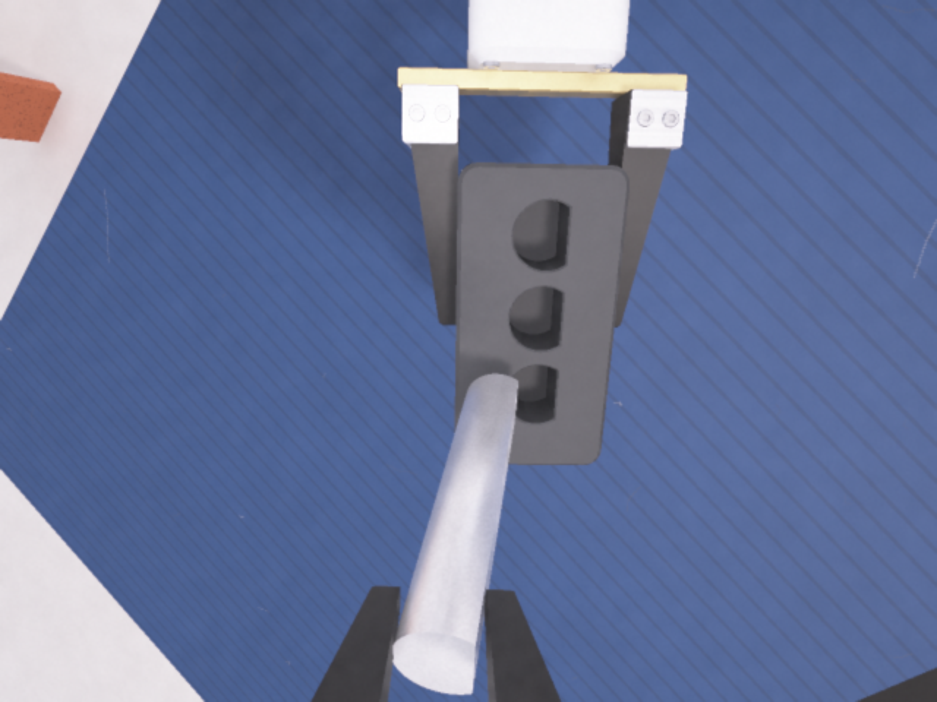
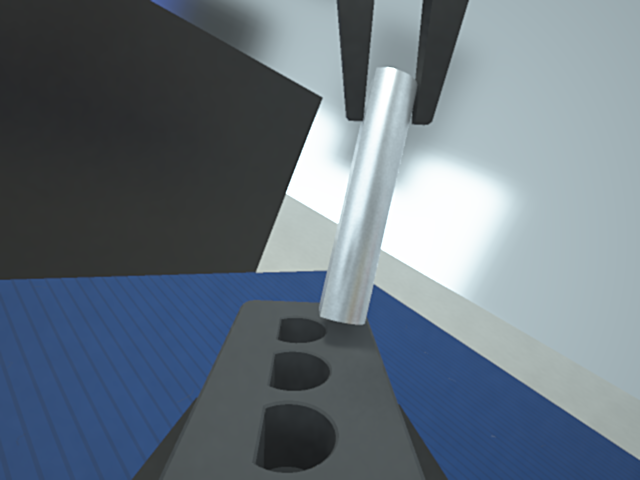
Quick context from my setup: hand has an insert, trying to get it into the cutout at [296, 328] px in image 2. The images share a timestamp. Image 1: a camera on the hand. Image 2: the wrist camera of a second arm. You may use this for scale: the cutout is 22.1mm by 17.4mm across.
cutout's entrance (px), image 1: [537, 395]
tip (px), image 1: [498, 400]
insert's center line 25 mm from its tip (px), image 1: [487, 450]
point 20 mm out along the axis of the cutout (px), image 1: [546, 420]
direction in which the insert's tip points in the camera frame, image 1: [0.17, -0.52, 0.84]
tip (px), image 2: [335, 315]
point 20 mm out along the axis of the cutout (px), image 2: [299, 277]
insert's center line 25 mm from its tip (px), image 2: [350, 249]
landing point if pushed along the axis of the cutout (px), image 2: [334, 330]
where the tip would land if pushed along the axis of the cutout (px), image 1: [497, 393]
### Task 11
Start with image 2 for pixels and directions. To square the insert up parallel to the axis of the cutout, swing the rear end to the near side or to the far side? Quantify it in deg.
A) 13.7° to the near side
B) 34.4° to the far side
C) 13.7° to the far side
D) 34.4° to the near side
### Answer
A
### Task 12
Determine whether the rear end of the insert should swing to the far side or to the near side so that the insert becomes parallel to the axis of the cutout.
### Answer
near side
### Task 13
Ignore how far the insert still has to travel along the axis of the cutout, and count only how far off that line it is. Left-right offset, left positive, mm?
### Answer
-14 mm
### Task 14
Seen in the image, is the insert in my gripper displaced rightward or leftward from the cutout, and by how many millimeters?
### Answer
Rightward, 14 mm
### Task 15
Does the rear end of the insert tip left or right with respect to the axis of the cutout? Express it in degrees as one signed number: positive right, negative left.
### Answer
+9.7
